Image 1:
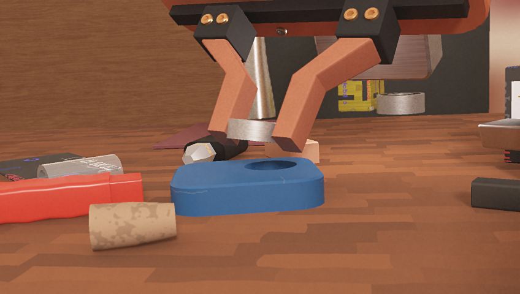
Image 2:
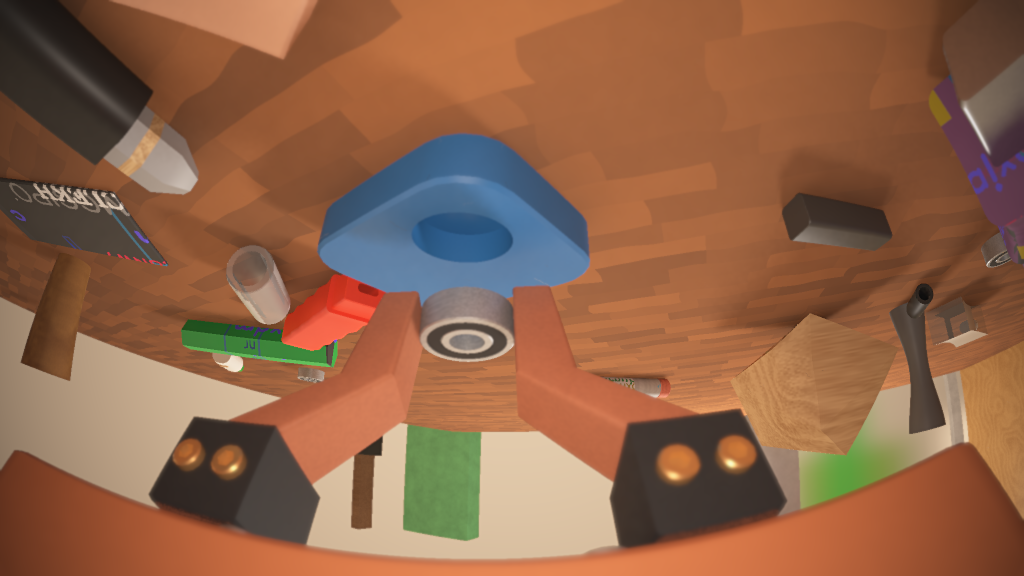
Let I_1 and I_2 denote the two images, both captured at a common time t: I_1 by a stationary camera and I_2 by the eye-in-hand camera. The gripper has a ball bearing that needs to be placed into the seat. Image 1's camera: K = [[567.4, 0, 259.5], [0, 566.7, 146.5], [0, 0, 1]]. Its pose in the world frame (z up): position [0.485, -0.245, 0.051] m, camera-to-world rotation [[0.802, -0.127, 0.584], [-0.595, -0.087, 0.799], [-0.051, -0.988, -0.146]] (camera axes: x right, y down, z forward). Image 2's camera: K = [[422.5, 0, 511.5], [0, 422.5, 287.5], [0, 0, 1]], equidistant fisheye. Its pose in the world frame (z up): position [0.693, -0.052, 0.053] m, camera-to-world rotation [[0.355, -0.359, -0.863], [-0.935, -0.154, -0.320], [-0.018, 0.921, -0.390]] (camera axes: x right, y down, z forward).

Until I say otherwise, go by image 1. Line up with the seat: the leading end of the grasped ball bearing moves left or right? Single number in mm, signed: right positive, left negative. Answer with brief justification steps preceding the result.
Leading end at x=253, y=140, seat at x=270, y=165
Gap along the axis ≈ 11.5 mm
Pushed straight in, it lands at x=255, y=170
Its miss has a component of 15.6 px left
Scale that way ≈ 2.58 px/mm
Offset = 15.6 / 2.58 = 6.0 mm
=> +6.0

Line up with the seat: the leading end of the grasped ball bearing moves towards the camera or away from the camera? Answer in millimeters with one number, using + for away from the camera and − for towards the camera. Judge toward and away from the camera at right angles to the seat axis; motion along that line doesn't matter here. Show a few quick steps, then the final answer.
Image 1: leading end at x=253, y=140, seat at x=270, y=165
Image 2: leading end at x=467, y=312, seat at x=462, y=240
Let g be the gap along the axis, d the offset away from image 1's camera, and s the offset to the right in image 1
s ≈ -6.0 mm
In image 1 it looks 9.4 mm out along the axis: 0.98 g + 0.18 d = 9.4
In image 2 it looks 2.4 mm across the axis (right is positive): -0.66 d + 0.75 s = 2.4
Solving: g = 11.5 mm, d = -10.5 mm
=> +10.5

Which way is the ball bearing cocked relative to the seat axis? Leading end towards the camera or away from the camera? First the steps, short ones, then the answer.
If it were straight, the ball bearing would be seen about 82° from end-on
It's seen about 90° from end-on
Its rear end leans 90 - 82 = 8° away from the camera, so its leading end points towards the camera
=> Towards

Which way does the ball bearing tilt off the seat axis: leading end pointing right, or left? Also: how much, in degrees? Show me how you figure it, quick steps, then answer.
Leading end at x=253, y=140
10 mm back along its center line: x=256, y=114
If it were straight, that would be at x=252, y=114
The difference has a component of 4.0 px right
At about 2.67 px/mm, that's 4.0 / 2.67 = 1.5 mm
Its rear end leans asin(1.5 / 10) = 9° that way, so its leading end points left
=> 9 degrees left

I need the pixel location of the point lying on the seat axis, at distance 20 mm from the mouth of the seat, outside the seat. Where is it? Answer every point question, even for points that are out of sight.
x=268, y=115

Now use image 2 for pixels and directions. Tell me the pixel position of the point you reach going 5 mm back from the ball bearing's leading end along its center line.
x=467, y=332

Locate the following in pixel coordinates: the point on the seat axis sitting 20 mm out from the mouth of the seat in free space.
x=455, y=333

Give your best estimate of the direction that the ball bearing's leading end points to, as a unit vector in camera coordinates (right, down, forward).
[-0.03, -0.82, 0.57]

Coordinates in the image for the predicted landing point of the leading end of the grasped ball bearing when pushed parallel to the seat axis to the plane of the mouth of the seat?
x=470, y=265
